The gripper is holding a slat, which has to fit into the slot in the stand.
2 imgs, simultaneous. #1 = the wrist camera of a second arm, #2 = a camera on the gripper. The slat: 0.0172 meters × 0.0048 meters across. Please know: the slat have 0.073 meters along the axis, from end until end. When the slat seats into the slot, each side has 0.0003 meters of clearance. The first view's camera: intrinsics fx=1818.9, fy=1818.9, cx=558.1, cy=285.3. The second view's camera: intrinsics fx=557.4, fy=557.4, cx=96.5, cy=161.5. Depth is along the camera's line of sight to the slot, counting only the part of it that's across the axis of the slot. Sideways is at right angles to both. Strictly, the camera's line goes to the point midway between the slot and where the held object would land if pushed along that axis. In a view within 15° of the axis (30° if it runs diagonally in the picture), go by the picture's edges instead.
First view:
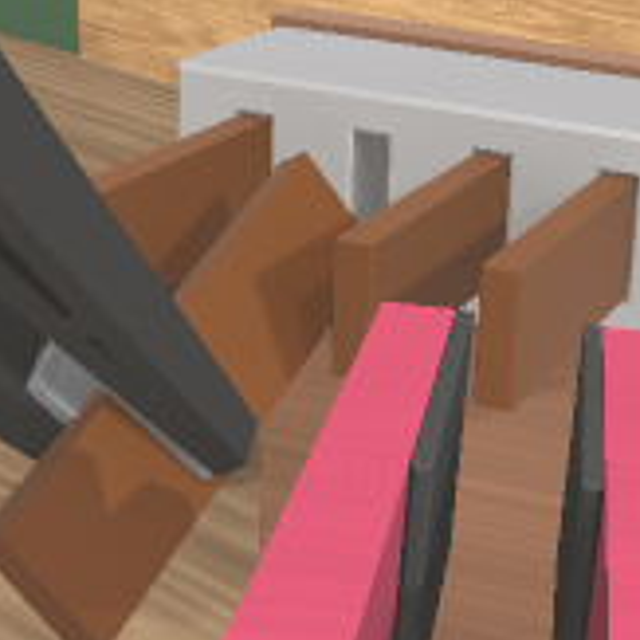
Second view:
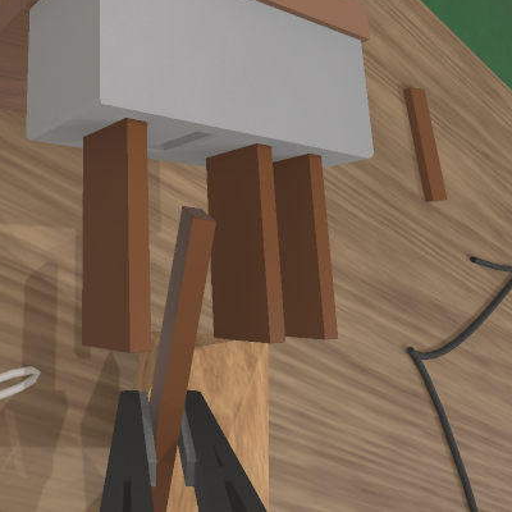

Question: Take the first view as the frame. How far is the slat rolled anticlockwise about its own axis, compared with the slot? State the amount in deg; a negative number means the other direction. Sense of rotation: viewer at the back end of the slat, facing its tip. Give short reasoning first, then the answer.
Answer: Across its tip, its midline runs from (293, 155) to (367, 256)
Matched to the slot, that would run from (323, 152) to (337, 259)
So it's rolled about 32° anticlockwise
So: +32
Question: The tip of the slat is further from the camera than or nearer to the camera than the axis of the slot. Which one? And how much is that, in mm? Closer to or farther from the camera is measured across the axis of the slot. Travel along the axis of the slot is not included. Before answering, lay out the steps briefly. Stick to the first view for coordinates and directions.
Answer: The first view: tip at (331, 207), slot at (367, 195)
The second view: tip at (198, 212), slot at (179, 143)
Let g be the gap along the axis, d the offset away from the first view's camera, and s the offset downward in the first view
s ≈ -1.1 mm
In the first view it looks 4.9 mm out along the axis: 0.49 g + 0.87 d = 4.9
In the second view it looks 15.4 mm out along the axis: 0.97 g - 0.02 d + 0.25 s = 15.4
Solving: g = 16.1 mm, d = -3.4 mm
So: Nearer, 3.4 mm
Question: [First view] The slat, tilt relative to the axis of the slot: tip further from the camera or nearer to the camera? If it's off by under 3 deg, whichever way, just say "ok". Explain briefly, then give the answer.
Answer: Tip at (331, 207)
50 mm back along its center line: (148, 452)
If it were straight, that would be at (127, 322)
The difference has a component of 64.2 px further from the camera
At about 7.33 px/mm, that's 64.2 / 7.33 = 8.8 mm
Its back end leans asin(8.8 / 50) = 10° that way, so its tip points nearer to the camera
So: Nearer
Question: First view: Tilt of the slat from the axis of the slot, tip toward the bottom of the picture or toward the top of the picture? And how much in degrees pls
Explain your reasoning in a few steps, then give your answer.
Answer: Tip at (331, 207)
50 mm back along its center line: (148, 452)
If it were straight, that would be at (127, 322)
The difference has a component of 124.6 px toward the bottom of the picture
At about 9.11 px/mm, that's 124.6 / 9.11 = 13.7 mm
Its back end leans asin(13.7 / 50) = 16° that way, so its tip points toward the top of the picture
So: Up, 16 deg
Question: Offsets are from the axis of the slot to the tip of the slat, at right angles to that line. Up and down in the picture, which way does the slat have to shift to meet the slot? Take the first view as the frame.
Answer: Down
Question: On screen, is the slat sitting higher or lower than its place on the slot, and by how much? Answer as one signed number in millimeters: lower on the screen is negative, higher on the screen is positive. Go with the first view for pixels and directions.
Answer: +1.1 mm
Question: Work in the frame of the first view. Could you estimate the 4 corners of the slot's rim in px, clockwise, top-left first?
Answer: (351, 131), (387, 137), (382, 258), (347, 251)
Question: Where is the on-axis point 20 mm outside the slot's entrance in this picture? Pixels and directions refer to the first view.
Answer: (303, 232)
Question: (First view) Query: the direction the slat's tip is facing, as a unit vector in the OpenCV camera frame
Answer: [0.32, -0.58, 0.75]
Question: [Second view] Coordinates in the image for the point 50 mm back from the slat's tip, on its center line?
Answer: (161, 429)
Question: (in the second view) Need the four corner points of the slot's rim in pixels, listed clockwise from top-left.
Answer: (147, 149), (197, 132), (215, 136), (164, 152)
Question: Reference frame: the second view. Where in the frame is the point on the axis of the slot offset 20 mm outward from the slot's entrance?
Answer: (182, 230)
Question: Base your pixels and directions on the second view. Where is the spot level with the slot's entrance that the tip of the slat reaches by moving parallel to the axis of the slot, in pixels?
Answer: (195, 141)
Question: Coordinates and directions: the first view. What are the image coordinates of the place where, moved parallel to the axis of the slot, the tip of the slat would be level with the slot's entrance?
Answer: (381, 178)
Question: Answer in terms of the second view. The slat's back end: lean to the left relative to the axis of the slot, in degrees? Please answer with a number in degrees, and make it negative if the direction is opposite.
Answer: +12
